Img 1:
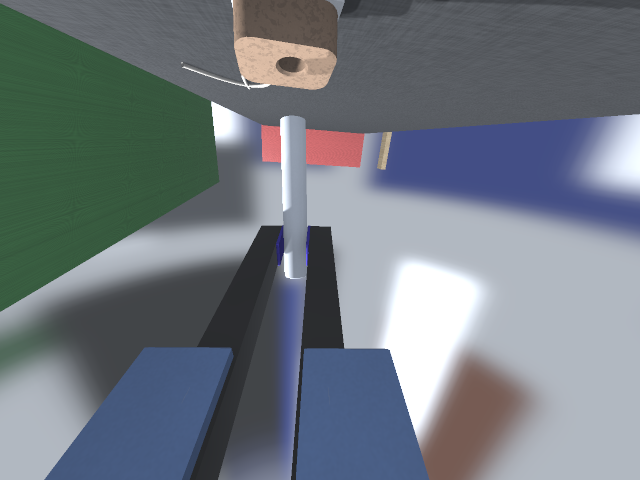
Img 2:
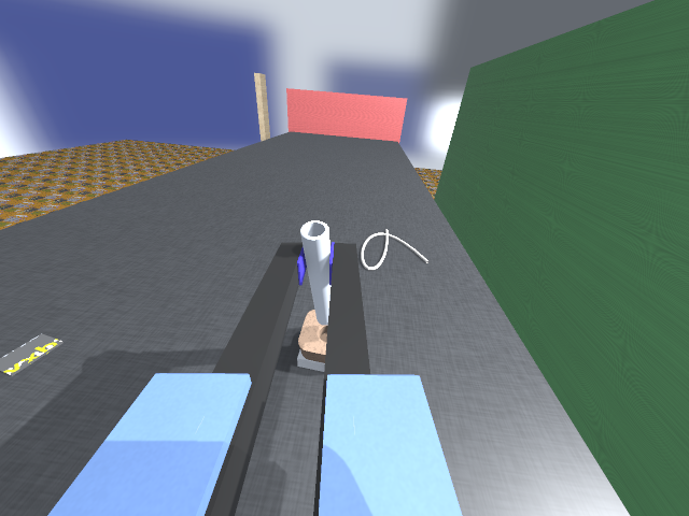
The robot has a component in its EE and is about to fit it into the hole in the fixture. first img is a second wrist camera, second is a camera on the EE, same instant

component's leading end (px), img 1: [293, 120]
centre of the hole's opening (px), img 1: [292, 67]
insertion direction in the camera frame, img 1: [0.02, -0.99, -0.13]
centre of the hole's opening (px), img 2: [327, 332]
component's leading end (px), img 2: [325, 316]
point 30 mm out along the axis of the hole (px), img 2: [326, 314]
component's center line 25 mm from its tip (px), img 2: [323, 298]
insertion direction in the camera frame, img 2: [-0.02, 0.66, 0.75]
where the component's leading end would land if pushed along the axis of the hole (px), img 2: [326, 332]
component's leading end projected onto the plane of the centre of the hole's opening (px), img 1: [293, 68]
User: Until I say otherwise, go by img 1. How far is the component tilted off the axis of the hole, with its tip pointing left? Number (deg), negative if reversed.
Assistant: 1
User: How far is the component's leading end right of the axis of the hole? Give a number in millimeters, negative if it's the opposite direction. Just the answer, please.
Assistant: 0.5
